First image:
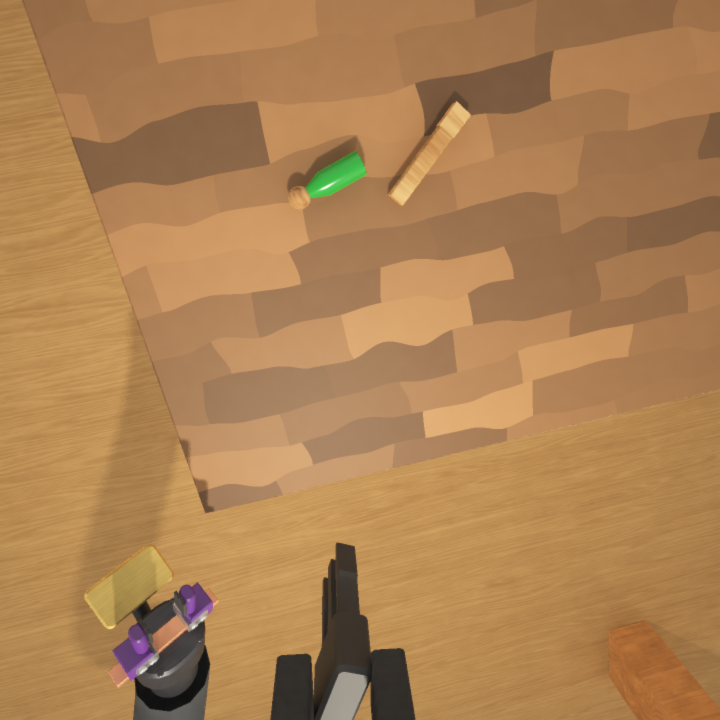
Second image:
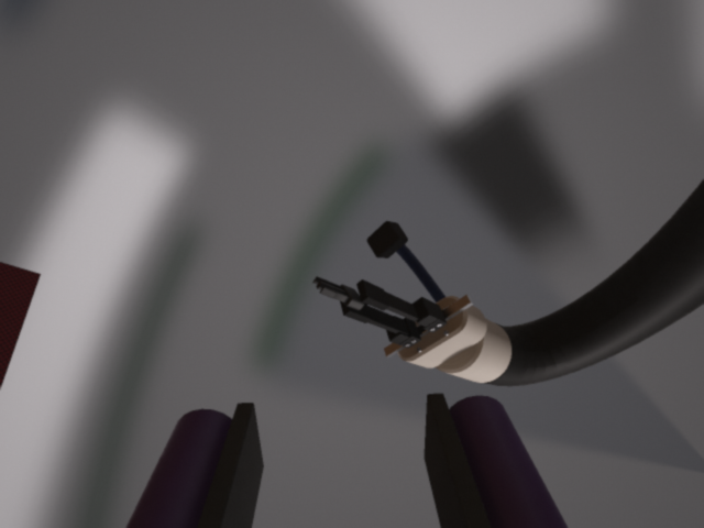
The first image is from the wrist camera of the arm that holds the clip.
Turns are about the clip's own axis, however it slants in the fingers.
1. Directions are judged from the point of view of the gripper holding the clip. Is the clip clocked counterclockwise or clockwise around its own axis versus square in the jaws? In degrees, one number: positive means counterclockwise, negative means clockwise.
-18.2
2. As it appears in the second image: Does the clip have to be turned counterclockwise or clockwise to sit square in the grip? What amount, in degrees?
18.2° clockwise
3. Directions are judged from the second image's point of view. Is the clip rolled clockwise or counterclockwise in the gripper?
Counterclockwise
